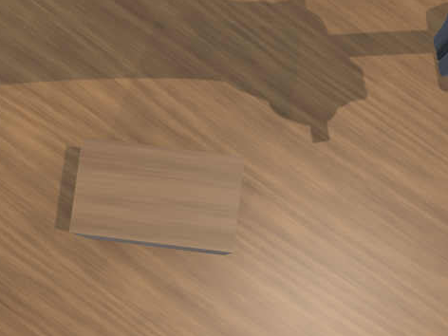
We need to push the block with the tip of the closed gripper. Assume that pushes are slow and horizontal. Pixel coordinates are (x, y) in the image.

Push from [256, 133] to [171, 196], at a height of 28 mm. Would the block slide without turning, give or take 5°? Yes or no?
No
